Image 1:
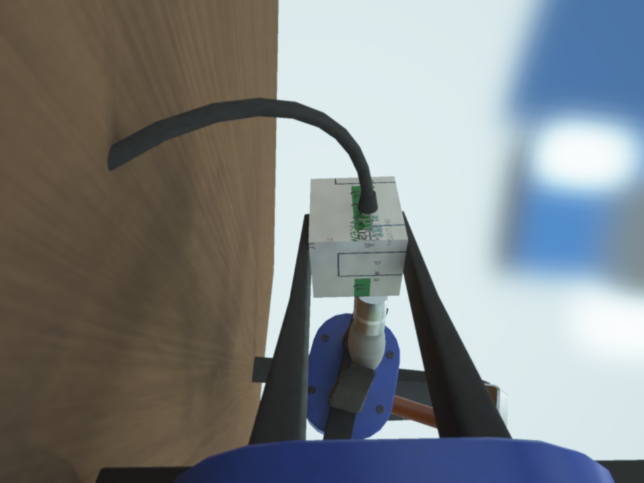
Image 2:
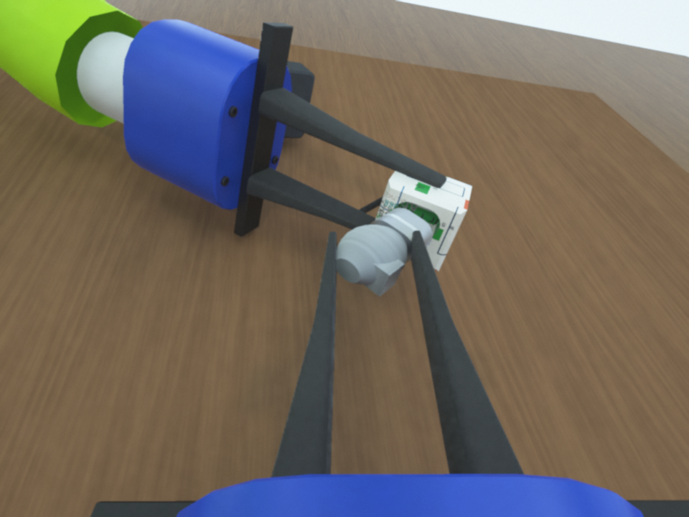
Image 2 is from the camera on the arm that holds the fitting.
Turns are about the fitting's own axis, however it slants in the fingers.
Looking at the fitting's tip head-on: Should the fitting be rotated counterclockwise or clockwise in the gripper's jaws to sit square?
Clockwise
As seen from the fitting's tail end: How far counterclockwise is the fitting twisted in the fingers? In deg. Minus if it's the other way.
-21
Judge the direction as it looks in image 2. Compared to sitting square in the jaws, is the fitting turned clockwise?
Yes
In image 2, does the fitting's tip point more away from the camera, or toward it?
Away
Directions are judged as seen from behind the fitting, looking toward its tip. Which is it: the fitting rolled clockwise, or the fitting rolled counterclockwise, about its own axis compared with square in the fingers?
Clockwise
